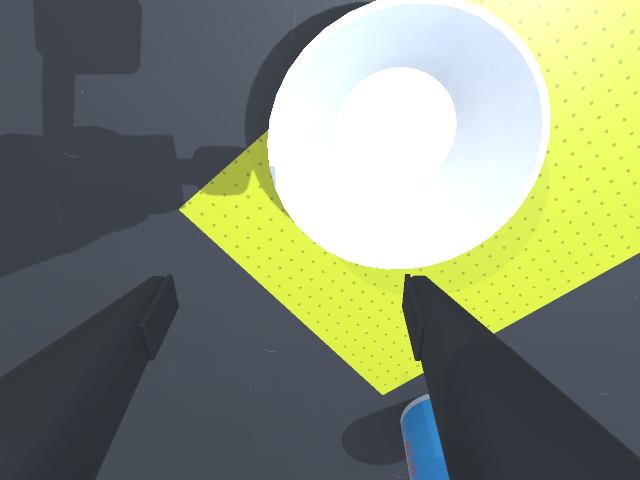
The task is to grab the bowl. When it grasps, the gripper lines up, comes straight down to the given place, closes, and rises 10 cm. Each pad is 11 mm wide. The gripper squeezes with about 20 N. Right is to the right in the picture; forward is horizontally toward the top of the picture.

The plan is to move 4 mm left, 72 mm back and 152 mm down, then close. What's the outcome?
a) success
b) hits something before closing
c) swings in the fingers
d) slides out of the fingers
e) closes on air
b

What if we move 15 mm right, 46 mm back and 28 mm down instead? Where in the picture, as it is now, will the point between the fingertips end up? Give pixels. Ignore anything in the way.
(339, 348)

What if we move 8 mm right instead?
(320, 290)

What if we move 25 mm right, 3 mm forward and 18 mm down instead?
(378, 246)

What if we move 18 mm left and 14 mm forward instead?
(213, 243)
